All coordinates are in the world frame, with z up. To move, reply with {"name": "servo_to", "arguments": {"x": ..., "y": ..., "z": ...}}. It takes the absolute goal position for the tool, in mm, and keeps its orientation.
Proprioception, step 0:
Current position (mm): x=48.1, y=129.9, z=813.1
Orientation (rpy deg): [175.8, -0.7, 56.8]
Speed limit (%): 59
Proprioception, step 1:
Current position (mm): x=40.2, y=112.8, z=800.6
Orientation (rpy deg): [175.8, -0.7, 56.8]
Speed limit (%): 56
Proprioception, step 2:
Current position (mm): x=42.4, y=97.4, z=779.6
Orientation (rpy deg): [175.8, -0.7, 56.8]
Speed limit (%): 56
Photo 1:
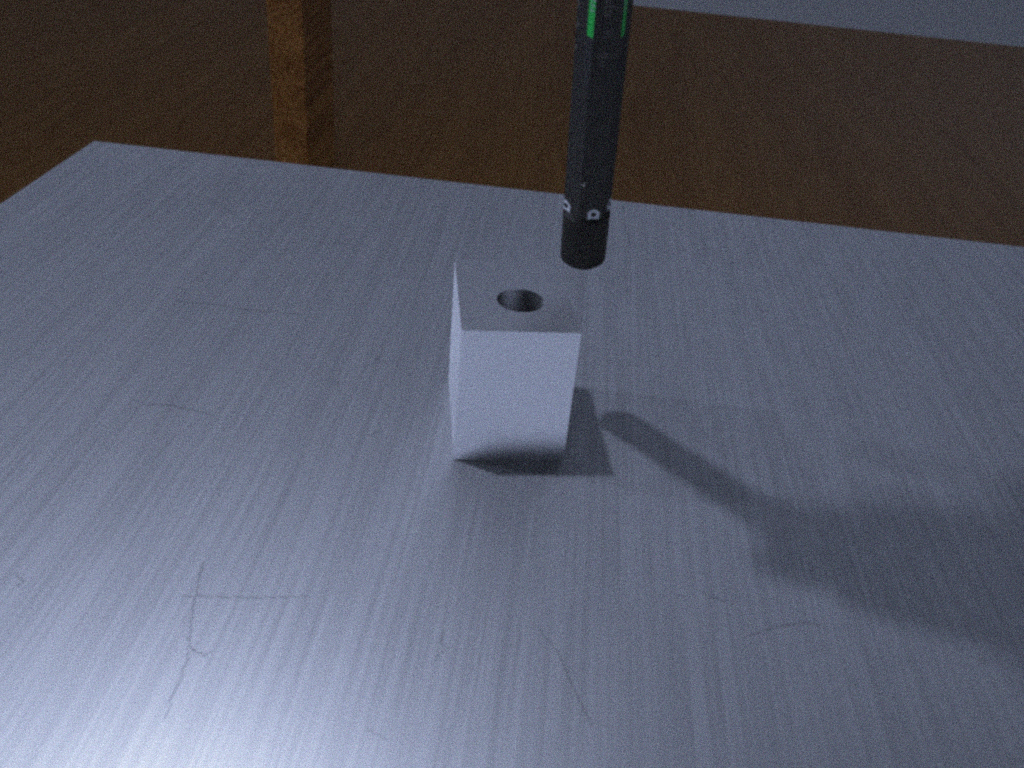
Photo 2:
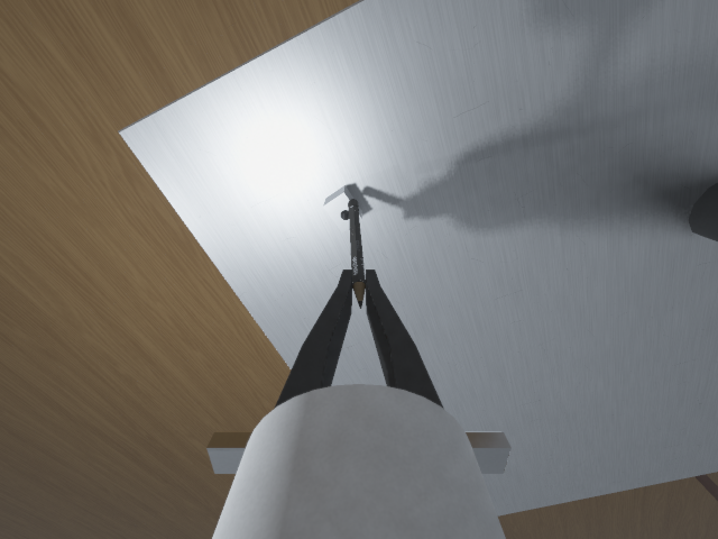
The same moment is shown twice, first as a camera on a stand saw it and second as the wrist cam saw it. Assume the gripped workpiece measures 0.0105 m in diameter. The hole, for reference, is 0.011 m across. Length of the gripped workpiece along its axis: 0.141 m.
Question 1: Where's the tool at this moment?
x=42.4, y=97.4, z=779.6
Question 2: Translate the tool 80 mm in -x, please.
{"name": "servo_to", "arguments": {"x": -37.6, "y": 97.4, "z": 779.6}}
